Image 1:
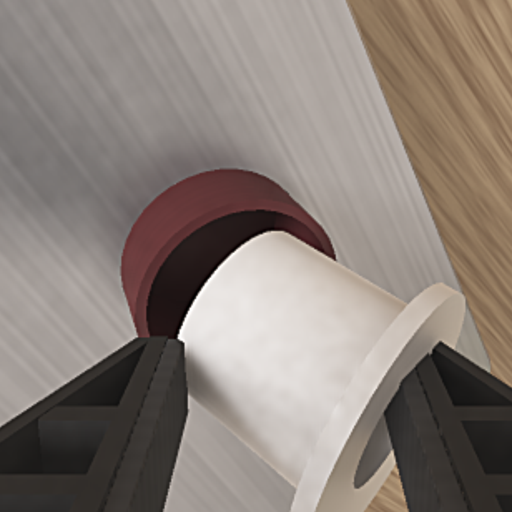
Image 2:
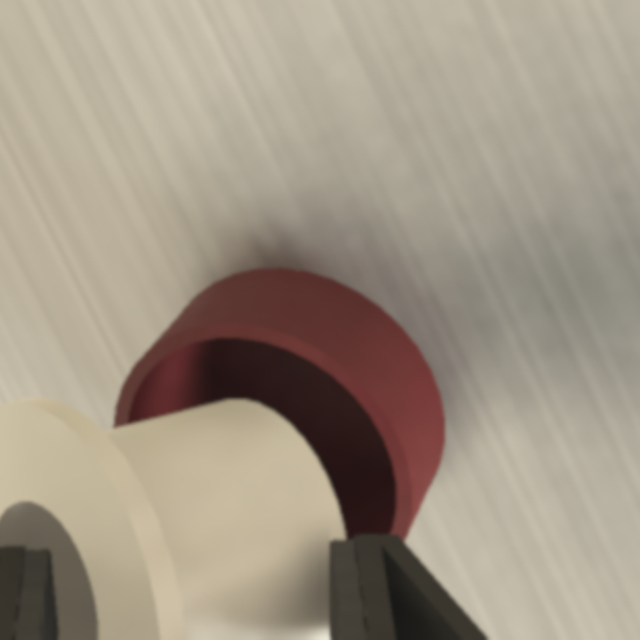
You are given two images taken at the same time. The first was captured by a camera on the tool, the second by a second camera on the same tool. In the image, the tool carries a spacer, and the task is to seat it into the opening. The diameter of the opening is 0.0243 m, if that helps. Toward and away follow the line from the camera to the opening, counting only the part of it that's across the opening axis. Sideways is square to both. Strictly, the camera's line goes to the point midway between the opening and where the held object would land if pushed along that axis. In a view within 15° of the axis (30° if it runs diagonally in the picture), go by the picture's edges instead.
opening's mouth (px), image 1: [243, 297]
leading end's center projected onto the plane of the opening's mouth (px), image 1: [227, 287]
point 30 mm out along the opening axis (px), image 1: [363, 491]
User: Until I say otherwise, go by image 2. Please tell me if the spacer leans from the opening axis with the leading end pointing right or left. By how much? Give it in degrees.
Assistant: right, 30°
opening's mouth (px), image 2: [257, 468]
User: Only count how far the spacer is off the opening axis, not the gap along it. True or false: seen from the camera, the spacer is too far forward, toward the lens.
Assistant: False
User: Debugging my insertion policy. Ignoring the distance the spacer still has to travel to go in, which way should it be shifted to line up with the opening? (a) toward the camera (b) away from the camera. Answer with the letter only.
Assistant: a
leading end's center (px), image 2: [255, 530]
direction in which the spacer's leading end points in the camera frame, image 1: [-0.77, -0.39, 0.51]
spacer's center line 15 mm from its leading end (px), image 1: [348, 388]
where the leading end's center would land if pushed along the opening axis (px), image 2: [278, 493]
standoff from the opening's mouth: 5.4 mm
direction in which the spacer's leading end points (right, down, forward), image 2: [0.76, -0.04, 0.65]
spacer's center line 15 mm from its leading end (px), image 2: [104, 581]
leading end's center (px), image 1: [242, 312]
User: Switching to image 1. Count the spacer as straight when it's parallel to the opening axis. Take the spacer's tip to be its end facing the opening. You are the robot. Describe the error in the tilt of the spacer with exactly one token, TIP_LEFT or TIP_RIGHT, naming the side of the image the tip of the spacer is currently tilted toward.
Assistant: TIP_LEFT
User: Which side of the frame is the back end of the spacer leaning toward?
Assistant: Right
